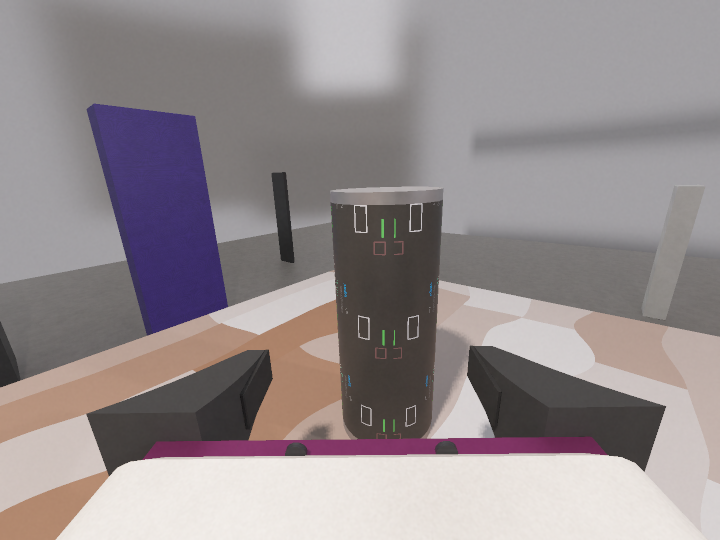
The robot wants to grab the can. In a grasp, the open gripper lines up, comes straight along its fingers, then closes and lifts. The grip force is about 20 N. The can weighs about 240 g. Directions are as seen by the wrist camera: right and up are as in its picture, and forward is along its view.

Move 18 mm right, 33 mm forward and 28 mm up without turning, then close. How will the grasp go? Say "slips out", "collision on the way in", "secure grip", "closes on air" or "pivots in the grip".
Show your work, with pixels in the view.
Open fingertips: [324, 290] and [480, 286]
Their height above the table: 84 mm
Way in: clear.
The fingers overlap it by 26 mm from their tips.
Width at the pads: 52 mm
Once gripped, the pads press on it head-on.
Weight: about 240 g
Center of mass: [386, 316]
The pads can hold that.
Answer: secure grip

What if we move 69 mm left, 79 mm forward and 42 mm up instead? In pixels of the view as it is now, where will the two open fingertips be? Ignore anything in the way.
[203, 264] and [322, 261]

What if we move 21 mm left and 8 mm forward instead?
[229, 358] and [414, 355]

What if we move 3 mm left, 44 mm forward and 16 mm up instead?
[289, 311] and [434, 308]

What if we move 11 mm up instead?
[271, 336] and [468, 332]
